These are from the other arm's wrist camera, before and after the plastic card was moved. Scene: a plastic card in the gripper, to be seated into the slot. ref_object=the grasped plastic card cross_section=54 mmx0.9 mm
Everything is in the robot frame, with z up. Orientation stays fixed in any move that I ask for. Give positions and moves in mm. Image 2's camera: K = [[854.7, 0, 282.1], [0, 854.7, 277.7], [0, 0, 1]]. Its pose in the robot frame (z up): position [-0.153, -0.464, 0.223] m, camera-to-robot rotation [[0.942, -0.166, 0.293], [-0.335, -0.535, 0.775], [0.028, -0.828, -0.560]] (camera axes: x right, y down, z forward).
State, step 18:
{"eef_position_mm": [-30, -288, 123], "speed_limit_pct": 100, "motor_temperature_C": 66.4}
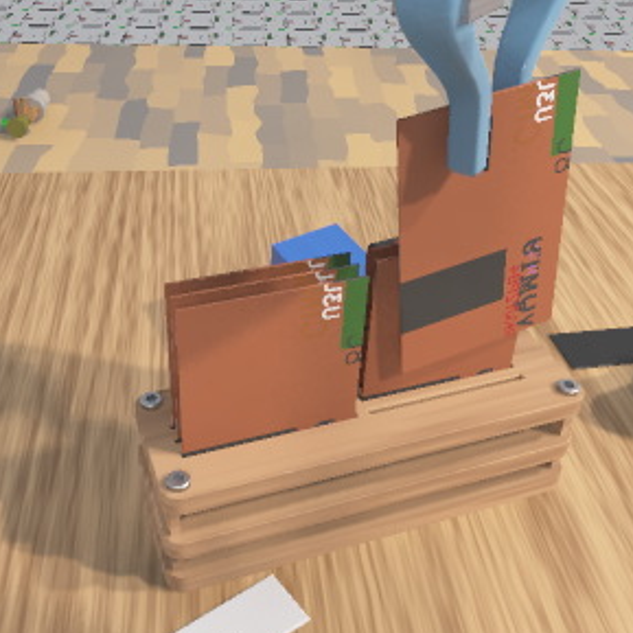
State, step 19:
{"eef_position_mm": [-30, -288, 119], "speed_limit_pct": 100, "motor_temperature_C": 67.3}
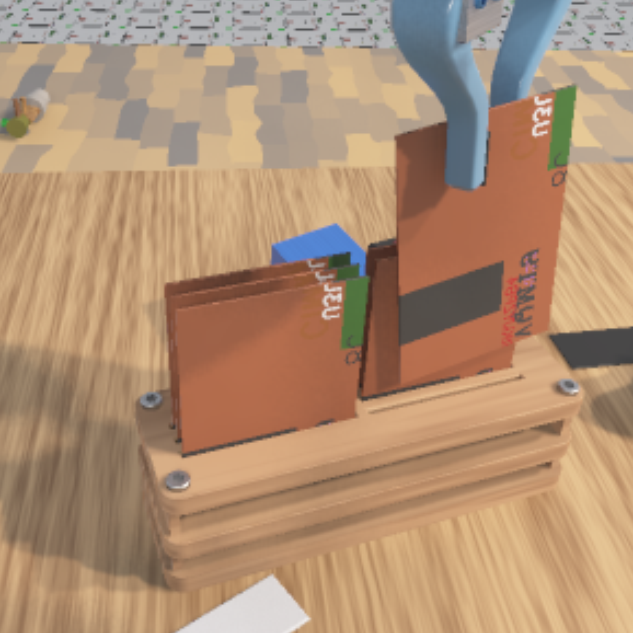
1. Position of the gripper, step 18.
[-30, -288, 123]
